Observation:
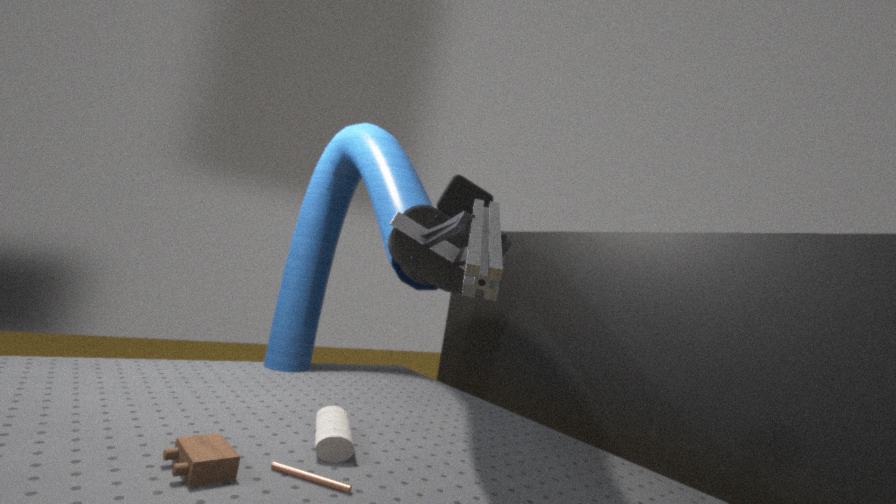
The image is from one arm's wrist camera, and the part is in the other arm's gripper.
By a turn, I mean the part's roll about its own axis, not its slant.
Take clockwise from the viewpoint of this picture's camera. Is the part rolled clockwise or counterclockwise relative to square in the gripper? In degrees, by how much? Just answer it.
Counterclockwise, 24 deg

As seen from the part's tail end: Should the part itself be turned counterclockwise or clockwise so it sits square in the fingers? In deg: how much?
Counterclockwise, 24 deg

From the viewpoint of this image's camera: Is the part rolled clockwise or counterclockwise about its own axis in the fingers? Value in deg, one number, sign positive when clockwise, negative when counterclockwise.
-24
